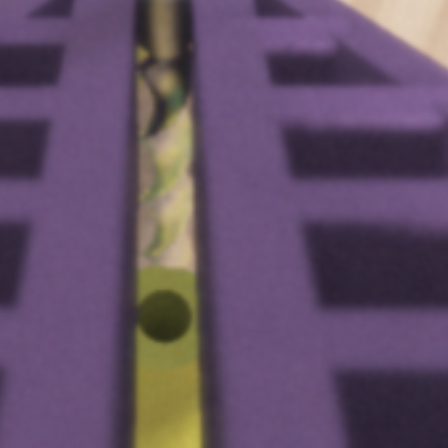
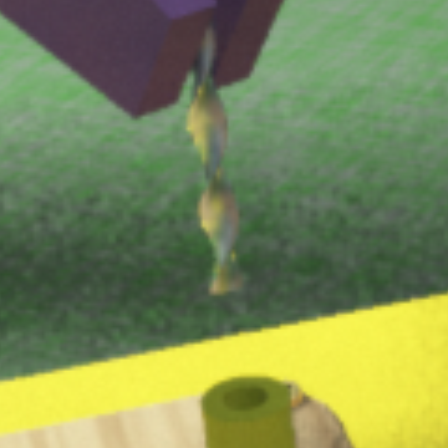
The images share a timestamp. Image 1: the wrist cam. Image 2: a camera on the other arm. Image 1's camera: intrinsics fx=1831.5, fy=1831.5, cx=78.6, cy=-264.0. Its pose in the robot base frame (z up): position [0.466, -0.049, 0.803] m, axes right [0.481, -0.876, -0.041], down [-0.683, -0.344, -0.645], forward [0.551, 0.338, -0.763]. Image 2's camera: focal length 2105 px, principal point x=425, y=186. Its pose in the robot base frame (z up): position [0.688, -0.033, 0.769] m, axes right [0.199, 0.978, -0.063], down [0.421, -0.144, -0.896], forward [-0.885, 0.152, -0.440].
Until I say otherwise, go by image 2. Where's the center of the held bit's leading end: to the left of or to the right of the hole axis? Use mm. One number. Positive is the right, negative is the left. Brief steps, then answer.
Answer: Leading end at x=227, y=287, hole at x=245, y=398
Gap along the axis ≈ 11.9 mm
Pushed straight in, it lands at x=241, y=397
Its miss has a component of 4.2 px to the left
Scale that way ≈ 10.62 px/mm
Offset = 4.2 / 10.62 = 0.4 mm
=> -0.4
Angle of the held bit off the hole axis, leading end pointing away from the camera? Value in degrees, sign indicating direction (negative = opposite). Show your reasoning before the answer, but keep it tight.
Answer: Leading end at x=227, y=287
20 mm back along its center line: x=203, y=88
If it were straight, that would be at x=204, y=88
The difference has a component of 0.6 px further from the camera
At about 4.43 px/mm, that's 0.6 / 4.43 = 0.1 mm
Its top leans asin(0.1 / 20) = 0° that way
=> 0
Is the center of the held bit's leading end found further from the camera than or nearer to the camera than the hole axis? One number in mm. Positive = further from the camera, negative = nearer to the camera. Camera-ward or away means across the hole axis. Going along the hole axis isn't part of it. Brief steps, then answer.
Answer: Image 2: leading end at x=227, y=287, hole at x=245, y=398
Image 1: leading end at x=166, y=256, hole at x=164, y=316
Let g be the gap along the axis, d the offset away from image 2's camera, and s the offset to the right in image 2
s ≈ -0.4 mm
In image 2 it looks 10.3 mm out along the axis: 0.85 g + 0.52 d = 10.3
In image 1 it looks 4.1 mm out along the axis: 0.38 g - 0.79 d + 0.48 s = 4.1
Solving: g = 11.9 mm, d = 0.3 mm
=> 0.3
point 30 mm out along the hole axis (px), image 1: x=162, y=130
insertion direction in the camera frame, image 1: [0.04, 0.64, 0.76]
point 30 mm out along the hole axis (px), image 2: x=211, y=108
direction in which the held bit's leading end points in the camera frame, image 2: [0.07, 0.90, 0.44]
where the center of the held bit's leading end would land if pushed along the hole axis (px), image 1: x=166, y=321
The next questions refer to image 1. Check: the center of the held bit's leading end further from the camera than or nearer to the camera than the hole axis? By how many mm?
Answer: 0.4 mm nearer
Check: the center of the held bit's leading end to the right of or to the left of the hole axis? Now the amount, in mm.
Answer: 0.2 mm right
